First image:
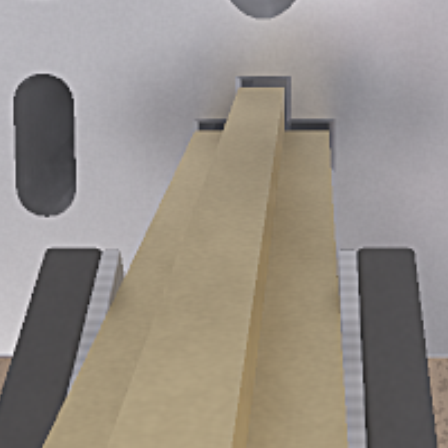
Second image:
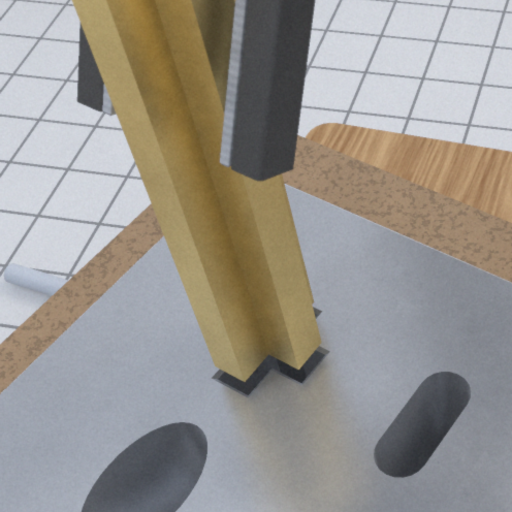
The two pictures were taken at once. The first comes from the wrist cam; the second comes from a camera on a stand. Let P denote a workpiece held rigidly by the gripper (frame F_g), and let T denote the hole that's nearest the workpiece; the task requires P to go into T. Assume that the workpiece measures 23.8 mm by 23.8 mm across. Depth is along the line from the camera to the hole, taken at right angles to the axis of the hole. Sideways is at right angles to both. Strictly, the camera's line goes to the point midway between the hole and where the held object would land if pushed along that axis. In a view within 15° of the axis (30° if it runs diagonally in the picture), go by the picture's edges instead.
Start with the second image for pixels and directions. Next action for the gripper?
It's lined up and straight, so slide it straight in.
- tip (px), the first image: [262, 152]
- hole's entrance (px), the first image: [263, 145]
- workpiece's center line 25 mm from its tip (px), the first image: [252, 200]
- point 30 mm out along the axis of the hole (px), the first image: [252, 201]
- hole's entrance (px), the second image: [268, 344]
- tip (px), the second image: [265, 333]
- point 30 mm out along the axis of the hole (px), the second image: [239, 253]
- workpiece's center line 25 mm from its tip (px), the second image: [241, 257]
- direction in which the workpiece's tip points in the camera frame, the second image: [0.03, 0.67, 0.74]
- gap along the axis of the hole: 4 mm
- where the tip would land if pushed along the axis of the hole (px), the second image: [268, 343]
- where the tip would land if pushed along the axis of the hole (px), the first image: [263, 146]
